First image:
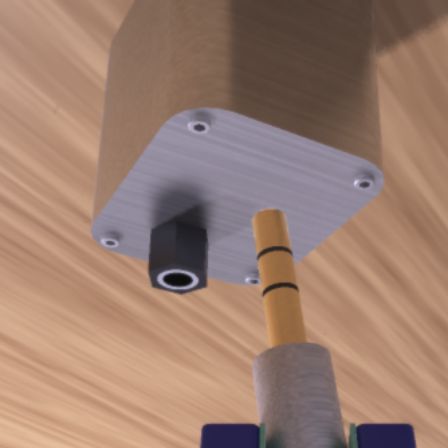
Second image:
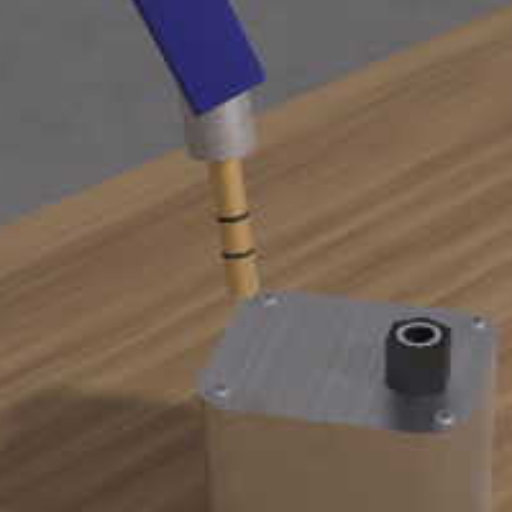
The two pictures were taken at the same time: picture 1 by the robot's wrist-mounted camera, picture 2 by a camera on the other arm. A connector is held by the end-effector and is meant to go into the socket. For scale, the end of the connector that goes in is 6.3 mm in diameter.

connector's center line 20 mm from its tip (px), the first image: x=283, y=309
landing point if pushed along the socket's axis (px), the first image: x=268, y=199
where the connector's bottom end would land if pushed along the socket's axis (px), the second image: x=245, y=309

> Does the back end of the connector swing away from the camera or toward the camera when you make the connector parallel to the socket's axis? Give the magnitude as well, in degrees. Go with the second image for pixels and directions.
toward, 6°
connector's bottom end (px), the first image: x=268, y=215
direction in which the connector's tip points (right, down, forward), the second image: [0.09, 0.81, 0.58]

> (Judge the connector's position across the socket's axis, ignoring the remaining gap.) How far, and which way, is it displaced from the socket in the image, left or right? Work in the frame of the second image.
35 mm left

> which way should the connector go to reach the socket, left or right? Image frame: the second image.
right
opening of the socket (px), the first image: x=177, y=279
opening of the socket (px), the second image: x=418, y=334

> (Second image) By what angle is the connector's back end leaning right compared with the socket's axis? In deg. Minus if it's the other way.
-5
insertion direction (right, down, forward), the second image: [0.00, 0.75, 0.67]
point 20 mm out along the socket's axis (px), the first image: x=173, y=365
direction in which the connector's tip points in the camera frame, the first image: [-0.13, -0.87, 0.48]

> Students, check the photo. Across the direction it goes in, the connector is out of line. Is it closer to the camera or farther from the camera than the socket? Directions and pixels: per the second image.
Farther
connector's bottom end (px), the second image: x=244, y=294
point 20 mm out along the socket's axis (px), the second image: x=420, y=244
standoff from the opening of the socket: 3 mm
